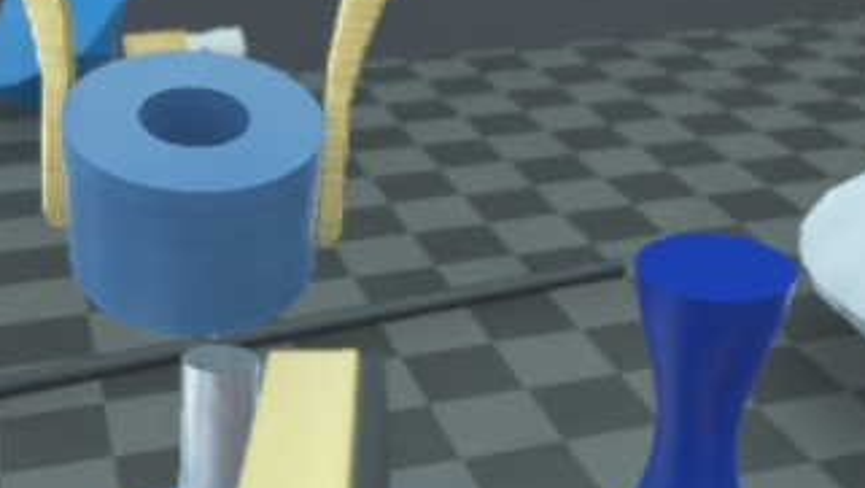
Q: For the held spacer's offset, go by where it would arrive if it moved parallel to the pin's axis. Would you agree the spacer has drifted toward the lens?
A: Yes

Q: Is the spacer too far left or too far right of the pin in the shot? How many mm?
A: Left, 4.0 mm

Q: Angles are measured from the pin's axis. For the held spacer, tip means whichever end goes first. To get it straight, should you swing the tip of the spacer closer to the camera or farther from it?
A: closer

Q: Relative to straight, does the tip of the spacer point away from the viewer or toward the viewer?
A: away
